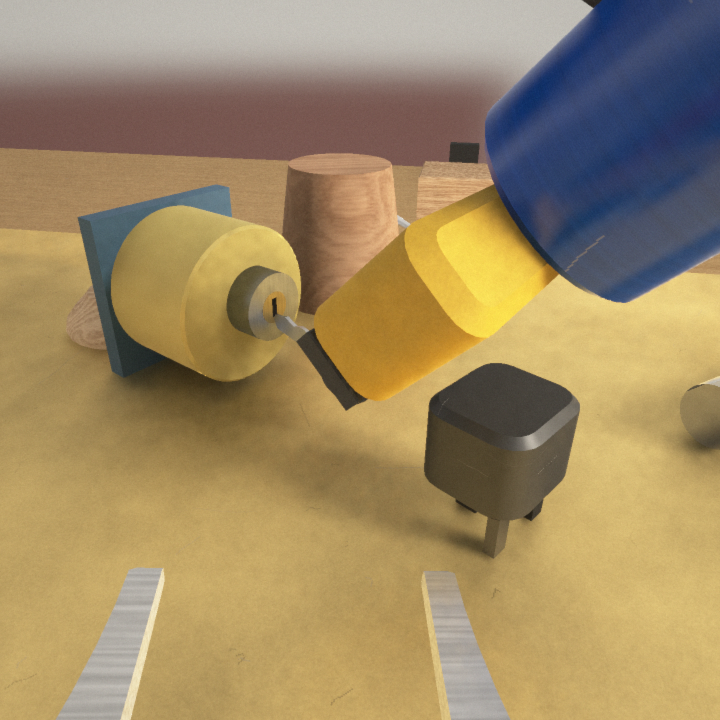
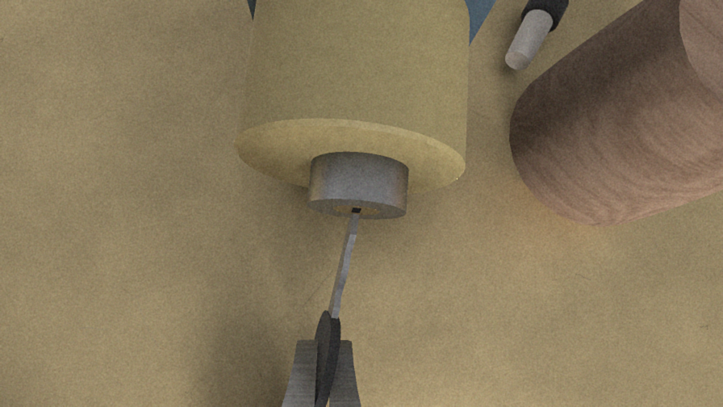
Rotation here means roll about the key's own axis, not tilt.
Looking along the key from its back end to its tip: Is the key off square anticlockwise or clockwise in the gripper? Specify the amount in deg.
clockwise, 8°
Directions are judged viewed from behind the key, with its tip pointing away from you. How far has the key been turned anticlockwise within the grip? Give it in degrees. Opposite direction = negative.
-8
